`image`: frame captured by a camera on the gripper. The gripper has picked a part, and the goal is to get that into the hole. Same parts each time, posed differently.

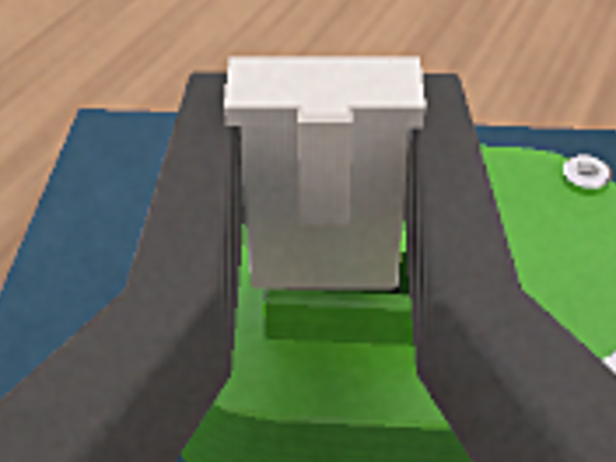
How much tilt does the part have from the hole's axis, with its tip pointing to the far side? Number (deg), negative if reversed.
5
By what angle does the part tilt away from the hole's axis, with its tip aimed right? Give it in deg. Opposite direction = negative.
0
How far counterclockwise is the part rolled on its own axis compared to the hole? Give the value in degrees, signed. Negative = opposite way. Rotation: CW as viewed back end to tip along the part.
3
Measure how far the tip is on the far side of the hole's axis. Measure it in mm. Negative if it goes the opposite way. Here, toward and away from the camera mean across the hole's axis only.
0
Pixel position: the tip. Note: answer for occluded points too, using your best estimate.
x=324, y=267

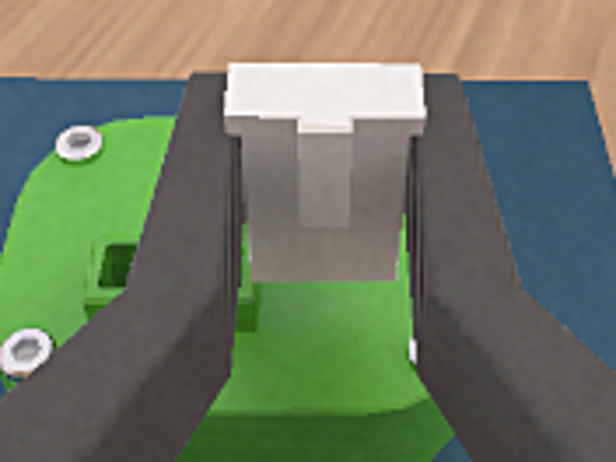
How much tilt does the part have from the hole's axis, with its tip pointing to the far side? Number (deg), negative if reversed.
2
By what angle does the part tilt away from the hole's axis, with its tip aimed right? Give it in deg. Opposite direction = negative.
0
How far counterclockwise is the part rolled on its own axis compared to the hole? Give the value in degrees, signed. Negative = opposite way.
0
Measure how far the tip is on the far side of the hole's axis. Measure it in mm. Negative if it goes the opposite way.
-3
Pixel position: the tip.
x=324, y=260

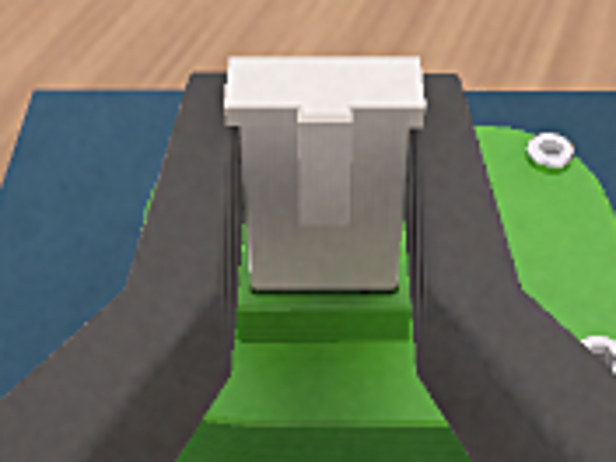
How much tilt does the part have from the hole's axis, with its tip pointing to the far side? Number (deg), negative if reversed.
0
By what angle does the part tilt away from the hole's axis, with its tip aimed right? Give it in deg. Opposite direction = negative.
0
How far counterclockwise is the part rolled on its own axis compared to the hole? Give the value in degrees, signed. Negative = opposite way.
0
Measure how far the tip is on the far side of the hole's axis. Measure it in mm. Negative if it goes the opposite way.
0
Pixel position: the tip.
x=324, y=267

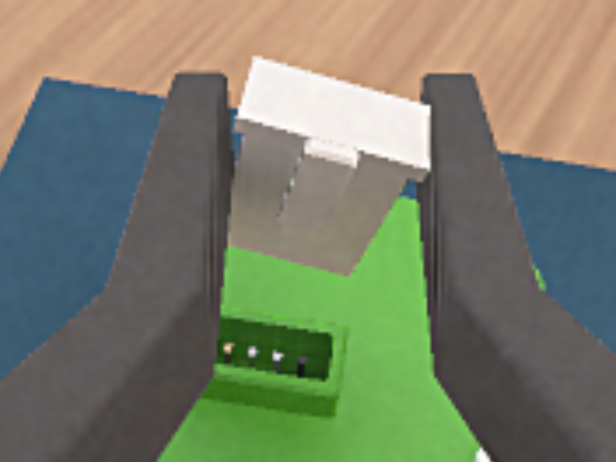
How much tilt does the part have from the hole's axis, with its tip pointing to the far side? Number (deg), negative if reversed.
8
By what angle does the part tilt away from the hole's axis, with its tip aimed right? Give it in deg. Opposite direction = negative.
-7
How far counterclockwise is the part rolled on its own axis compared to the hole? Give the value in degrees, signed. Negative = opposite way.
-2
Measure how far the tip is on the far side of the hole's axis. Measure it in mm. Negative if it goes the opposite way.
5
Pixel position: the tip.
x=288, y=237

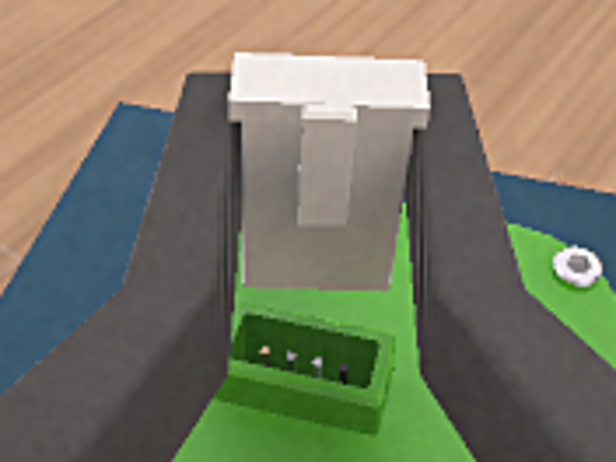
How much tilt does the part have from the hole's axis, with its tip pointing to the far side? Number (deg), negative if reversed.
-1
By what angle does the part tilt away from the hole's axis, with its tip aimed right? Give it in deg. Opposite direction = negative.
-2
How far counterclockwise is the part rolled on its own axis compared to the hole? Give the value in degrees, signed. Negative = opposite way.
14
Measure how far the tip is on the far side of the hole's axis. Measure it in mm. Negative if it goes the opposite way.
4
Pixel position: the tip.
x=316, y=269

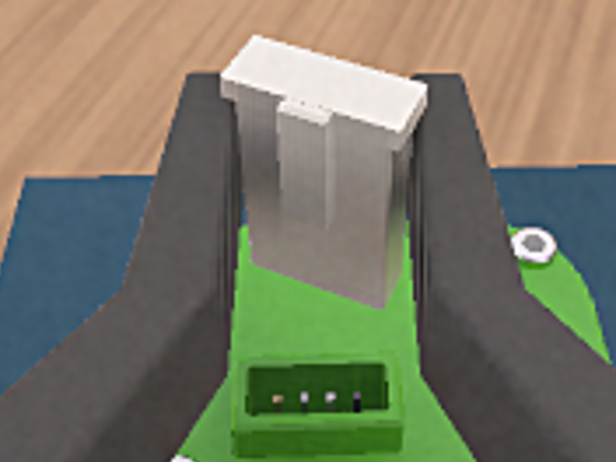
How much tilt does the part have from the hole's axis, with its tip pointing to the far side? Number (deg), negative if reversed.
0
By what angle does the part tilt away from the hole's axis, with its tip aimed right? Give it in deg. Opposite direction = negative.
0
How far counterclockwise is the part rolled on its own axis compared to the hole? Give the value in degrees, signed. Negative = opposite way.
-26
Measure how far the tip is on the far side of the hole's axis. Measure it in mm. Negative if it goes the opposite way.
6
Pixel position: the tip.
x=326, y=268

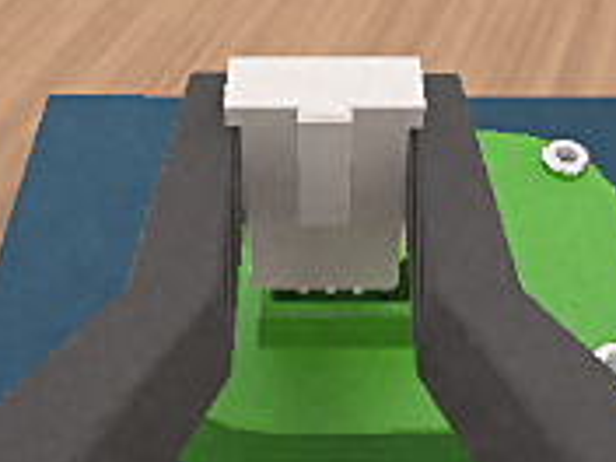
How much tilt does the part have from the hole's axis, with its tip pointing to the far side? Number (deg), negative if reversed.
0
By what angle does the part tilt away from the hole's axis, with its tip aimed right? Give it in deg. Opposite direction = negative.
0
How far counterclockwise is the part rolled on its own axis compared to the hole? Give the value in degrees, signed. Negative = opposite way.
0
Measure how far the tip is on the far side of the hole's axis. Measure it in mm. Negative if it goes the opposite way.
0
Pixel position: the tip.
x=324, y=267

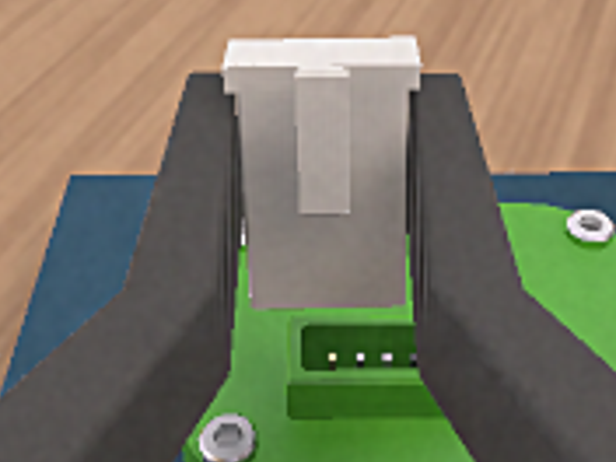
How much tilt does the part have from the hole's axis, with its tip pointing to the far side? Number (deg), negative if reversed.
-12
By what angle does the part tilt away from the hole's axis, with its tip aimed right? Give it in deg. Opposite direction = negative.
1
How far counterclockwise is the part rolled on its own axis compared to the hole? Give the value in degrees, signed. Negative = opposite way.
0
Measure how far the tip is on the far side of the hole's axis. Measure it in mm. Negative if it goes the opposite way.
0
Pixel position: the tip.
x=328, y=292
